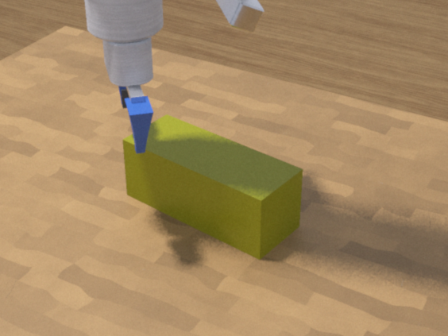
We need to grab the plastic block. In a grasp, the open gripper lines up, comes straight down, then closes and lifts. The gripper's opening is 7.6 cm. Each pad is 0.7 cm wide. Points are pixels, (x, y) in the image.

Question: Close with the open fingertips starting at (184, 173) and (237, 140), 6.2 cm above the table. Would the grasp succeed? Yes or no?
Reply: Yes
